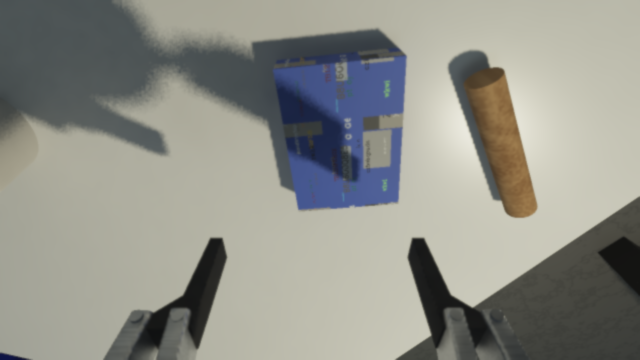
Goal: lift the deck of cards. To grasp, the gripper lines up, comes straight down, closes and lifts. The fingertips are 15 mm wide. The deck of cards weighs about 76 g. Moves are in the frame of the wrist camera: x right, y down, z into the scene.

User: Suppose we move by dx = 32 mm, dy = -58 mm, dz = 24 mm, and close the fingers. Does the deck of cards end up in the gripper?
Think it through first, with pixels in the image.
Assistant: Open fingertips: [293, 136] and [453, 136]
Their height above the table: 7 mm
Way in: a finger hits the deck of cards at [292, 155].
Answer: No.
